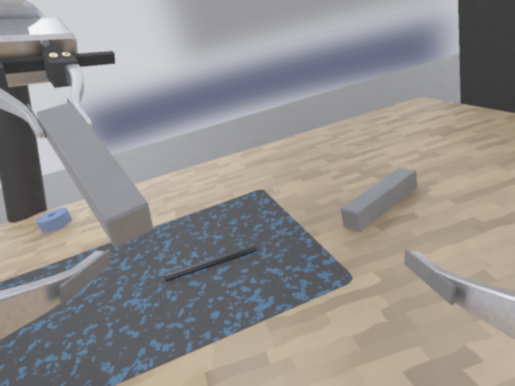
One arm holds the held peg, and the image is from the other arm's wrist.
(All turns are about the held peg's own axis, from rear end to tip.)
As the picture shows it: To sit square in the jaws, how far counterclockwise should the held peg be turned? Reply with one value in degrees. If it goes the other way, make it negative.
-9.3
